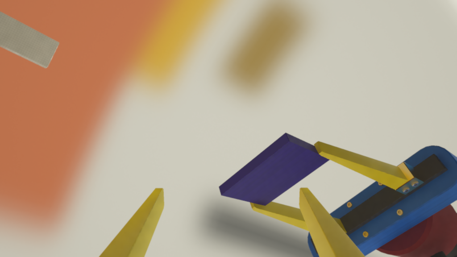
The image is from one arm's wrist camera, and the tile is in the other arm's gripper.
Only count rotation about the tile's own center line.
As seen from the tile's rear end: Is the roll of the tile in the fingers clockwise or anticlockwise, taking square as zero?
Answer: anticlockwise
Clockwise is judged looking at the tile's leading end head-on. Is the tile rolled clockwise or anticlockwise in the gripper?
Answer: clockwise
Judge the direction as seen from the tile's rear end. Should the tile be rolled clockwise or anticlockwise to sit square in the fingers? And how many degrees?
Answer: clockwise, 3°
